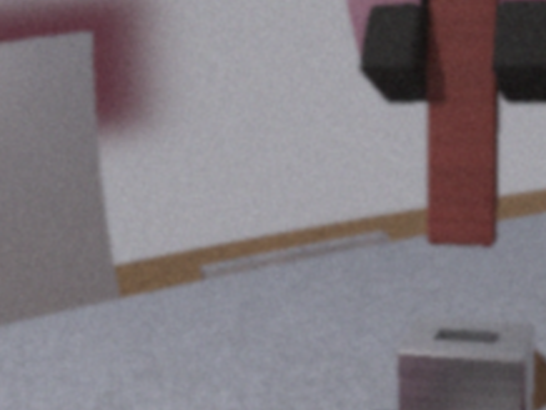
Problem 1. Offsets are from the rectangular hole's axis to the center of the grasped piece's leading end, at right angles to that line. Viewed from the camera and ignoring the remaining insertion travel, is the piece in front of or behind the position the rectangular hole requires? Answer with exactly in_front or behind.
in_front
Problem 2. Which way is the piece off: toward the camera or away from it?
Toward the camera, 2.4 mm.
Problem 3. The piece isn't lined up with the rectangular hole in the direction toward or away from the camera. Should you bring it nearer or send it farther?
Farther
